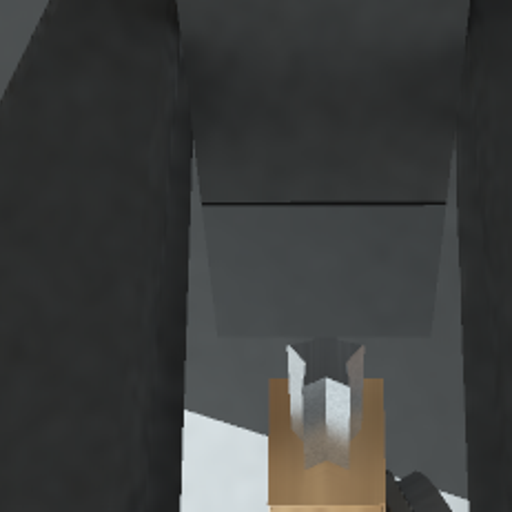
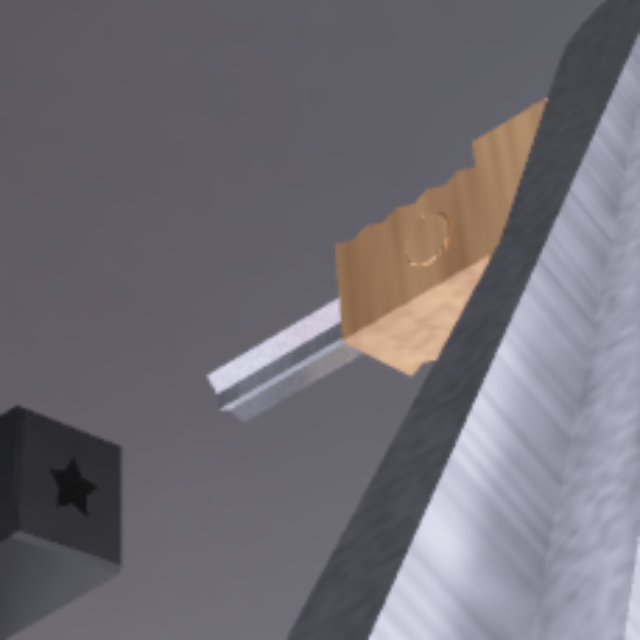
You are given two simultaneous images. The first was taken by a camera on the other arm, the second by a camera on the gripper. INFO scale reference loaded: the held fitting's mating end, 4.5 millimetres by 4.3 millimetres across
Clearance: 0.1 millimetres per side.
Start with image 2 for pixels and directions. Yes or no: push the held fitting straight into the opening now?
Yes. It's lined up and straight, so push it straight in.
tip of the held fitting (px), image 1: [325, 356]
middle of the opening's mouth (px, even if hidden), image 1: [323, 239]
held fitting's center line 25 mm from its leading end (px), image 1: [327, 498]
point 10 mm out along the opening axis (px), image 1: [324, 318]
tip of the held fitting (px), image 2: [228, 394]
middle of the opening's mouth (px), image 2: [72, 487]
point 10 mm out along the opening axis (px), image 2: [173, 428]
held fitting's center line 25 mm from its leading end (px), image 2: [496, 238]
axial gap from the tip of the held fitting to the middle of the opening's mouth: 15.5 mm
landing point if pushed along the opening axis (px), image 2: [72, 486]
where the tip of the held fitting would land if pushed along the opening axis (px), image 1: [325, 239]

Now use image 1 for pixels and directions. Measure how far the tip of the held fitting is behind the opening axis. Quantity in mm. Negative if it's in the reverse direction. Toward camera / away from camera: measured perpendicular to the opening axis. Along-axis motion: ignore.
0.0
